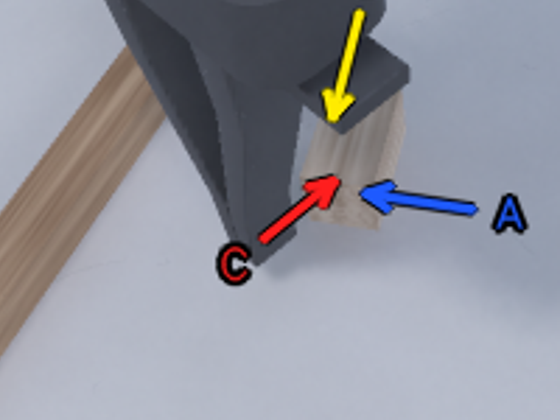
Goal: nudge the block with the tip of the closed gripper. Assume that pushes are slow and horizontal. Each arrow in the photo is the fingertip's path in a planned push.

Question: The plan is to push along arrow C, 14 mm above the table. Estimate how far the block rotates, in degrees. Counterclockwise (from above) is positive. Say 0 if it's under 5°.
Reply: 0
